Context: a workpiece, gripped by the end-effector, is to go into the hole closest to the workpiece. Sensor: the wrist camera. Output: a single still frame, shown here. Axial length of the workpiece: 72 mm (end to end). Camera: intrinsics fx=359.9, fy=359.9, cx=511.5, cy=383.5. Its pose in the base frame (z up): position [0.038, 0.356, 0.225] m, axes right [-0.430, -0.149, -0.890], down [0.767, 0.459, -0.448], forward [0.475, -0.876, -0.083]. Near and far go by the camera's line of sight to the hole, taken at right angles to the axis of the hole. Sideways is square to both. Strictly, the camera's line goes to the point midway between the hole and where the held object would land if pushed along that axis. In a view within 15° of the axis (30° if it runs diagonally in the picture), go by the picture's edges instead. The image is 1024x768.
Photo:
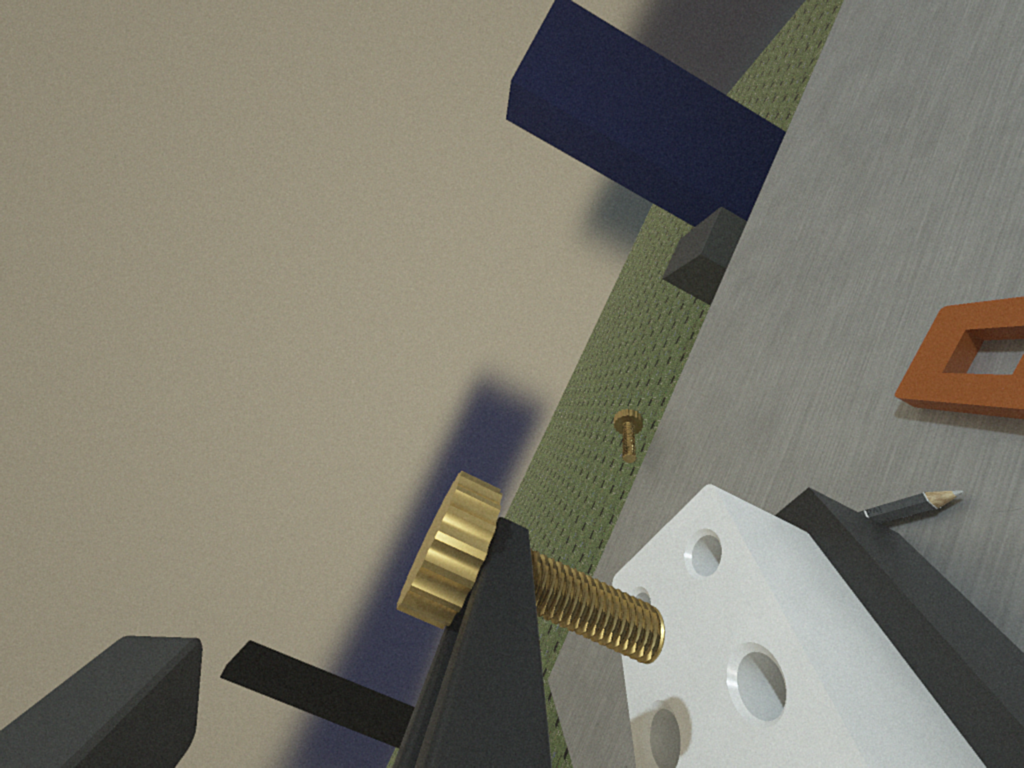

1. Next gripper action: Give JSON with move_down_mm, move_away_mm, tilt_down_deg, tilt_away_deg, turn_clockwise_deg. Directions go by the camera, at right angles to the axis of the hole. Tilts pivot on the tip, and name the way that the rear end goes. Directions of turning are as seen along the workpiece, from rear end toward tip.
{"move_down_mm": 0.1, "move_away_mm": 0.0, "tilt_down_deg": 0, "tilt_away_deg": 0, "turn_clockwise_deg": 0}
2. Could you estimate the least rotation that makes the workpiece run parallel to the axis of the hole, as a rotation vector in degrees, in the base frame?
[0, 0, 0]
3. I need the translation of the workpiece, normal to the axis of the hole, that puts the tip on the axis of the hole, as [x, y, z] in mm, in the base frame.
[0.1, 0.0, 0.0]
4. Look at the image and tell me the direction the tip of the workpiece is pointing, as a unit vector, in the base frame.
[0.00, 0.00, -1.00]
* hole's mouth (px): (754, 682)
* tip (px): (649, 634)
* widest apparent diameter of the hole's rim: 71 px
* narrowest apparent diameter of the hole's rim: 46 px
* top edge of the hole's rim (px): (756, 650)
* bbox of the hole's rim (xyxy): [731, 649, 780, 718]
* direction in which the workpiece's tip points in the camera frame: [0.89, 0.45, 0.08]
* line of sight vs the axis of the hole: 43.9°
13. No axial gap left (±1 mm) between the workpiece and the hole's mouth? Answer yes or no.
no
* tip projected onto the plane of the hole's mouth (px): (754, 682)
